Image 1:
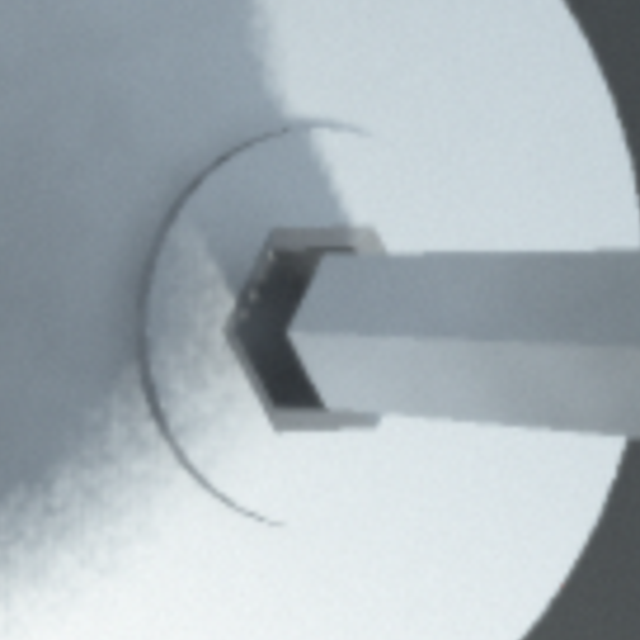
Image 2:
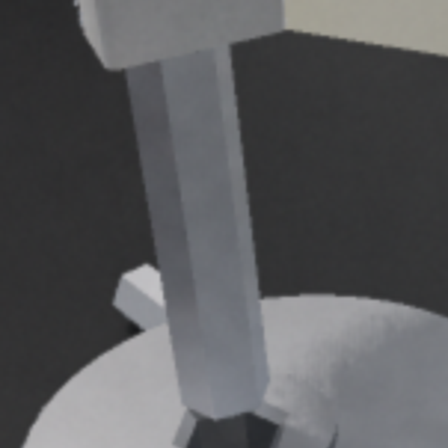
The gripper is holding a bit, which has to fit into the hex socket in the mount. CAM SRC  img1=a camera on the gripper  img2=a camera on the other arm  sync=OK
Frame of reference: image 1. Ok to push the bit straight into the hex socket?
Yes. It's lined up and straight, so slide it straight in.

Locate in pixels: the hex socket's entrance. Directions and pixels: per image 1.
(325, 328)

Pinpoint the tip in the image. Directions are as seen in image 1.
(358, 330)

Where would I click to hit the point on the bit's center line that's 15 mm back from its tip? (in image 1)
(500, 335)

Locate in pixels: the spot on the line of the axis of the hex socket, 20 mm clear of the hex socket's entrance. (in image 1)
(510, 328)

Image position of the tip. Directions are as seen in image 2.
(226, 397)

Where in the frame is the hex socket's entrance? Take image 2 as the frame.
(230, 428)

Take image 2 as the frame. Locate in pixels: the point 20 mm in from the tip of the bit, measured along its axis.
(201, 225)

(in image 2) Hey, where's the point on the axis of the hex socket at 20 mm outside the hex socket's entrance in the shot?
(207, 264)

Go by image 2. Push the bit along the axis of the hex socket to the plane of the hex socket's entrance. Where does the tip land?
(230, 428)

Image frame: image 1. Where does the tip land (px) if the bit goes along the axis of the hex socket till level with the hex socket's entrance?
(325, 330)
